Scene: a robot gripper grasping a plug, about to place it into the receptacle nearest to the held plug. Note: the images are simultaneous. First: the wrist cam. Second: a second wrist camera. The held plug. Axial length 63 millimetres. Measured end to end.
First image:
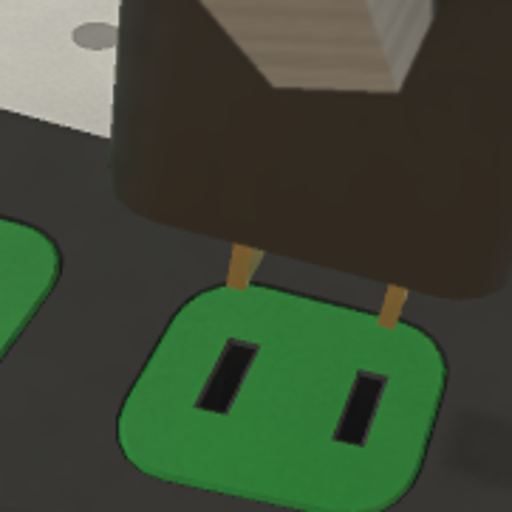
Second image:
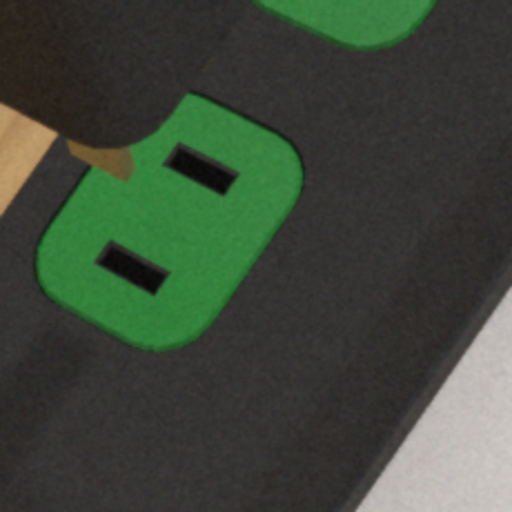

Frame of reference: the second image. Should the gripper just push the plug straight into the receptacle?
Yes. It's lined up and straight, so push it straight in.
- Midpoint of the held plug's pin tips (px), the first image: [323, 282]
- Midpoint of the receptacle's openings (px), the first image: [295, 391]
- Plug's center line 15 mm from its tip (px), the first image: [353, 167]
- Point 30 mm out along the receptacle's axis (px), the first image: [348, 184]
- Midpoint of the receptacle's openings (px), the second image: [166, 218]
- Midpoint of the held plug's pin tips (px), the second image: [142, 108]
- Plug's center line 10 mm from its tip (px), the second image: [125, 28]
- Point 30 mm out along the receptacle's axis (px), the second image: [120, 2]
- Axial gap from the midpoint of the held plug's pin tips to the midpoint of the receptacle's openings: 17 mm
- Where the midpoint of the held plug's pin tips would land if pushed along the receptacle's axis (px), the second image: [166, 218]
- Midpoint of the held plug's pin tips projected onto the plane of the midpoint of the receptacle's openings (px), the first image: [295, 391]
